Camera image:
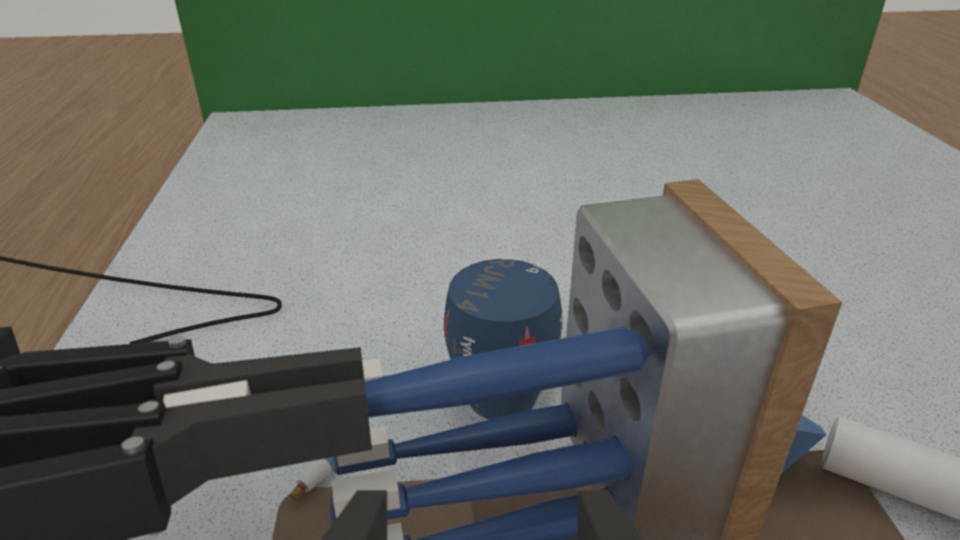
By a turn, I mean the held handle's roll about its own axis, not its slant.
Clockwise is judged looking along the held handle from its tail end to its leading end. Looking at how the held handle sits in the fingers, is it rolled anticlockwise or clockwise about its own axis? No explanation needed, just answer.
Clockwise
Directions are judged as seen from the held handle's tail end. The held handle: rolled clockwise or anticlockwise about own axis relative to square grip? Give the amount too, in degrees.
11° clockwise
